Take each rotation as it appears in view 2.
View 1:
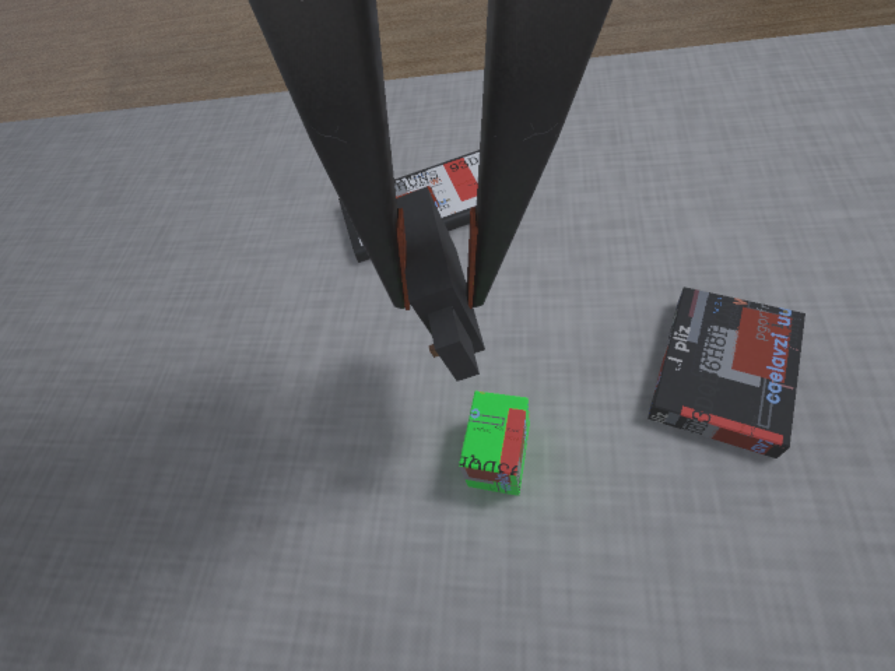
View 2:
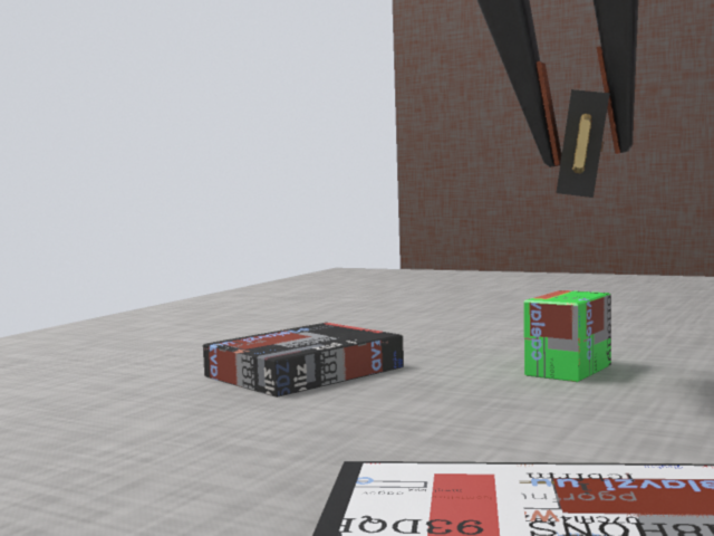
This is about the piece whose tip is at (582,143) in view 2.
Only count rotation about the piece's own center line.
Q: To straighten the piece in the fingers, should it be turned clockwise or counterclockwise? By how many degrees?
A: Counterclockwise, 19°
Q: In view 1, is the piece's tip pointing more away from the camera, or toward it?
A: Away
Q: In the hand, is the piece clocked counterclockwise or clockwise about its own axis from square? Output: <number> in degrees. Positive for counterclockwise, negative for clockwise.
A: -19
